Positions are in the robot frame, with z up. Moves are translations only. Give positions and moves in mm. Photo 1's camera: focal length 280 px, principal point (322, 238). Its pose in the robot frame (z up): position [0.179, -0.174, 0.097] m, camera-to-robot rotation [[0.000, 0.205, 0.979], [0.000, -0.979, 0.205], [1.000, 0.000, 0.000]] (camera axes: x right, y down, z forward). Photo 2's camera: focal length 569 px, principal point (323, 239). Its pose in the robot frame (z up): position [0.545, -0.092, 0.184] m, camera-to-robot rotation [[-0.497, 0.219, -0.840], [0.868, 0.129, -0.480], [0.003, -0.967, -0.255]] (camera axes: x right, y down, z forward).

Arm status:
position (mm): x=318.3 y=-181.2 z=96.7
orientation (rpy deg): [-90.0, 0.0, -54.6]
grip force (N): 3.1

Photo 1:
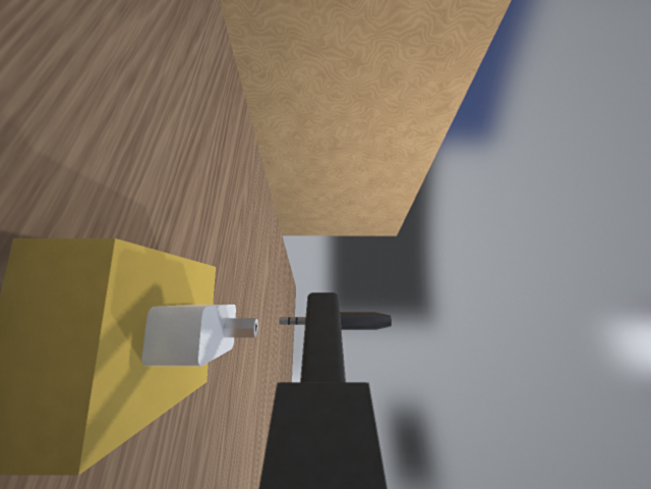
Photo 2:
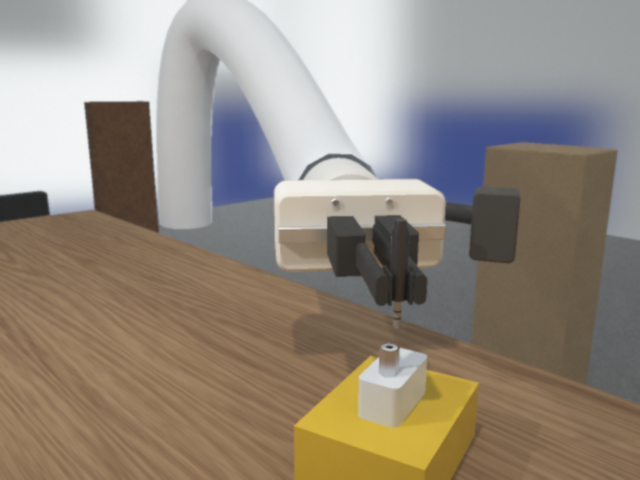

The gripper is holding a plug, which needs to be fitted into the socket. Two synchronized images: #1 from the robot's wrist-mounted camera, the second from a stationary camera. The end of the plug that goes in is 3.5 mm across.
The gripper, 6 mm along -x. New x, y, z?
x=312.3 y=-181.2 z=96.7
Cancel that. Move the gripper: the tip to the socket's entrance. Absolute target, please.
x=319.1 y=-184.2 z=85.9
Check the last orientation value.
[-90.0, 0.0, -54.6]
